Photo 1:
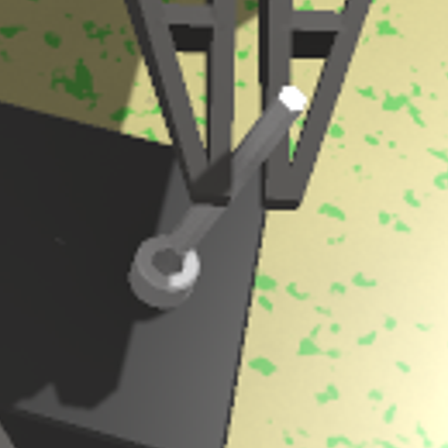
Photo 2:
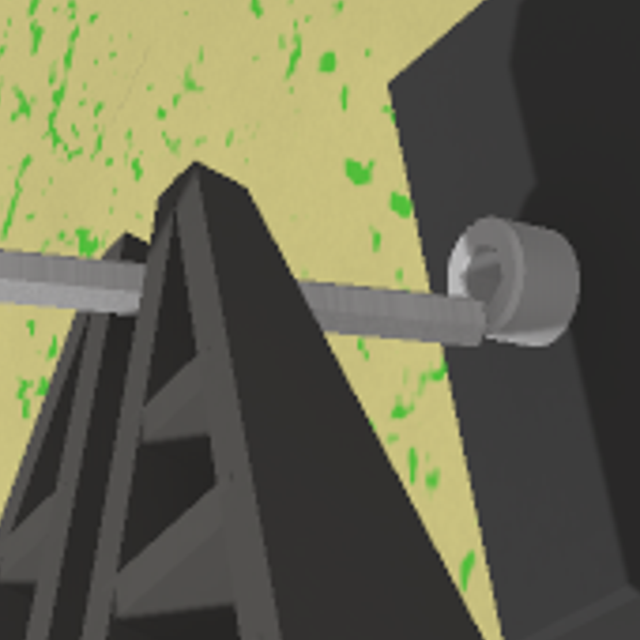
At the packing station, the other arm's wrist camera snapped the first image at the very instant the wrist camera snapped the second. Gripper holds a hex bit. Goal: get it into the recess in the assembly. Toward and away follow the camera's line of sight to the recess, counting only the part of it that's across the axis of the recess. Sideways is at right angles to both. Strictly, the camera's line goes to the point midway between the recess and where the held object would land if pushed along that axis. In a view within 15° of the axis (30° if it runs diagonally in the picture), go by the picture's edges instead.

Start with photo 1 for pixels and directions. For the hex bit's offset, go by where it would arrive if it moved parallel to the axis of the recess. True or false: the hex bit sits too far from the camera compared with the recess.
True
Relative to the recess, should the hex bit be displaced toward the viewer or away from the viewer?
Toward the viewer
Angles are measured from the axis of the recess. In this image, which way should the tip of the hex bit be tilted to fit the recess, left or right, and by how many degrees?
Right, 8 degrees
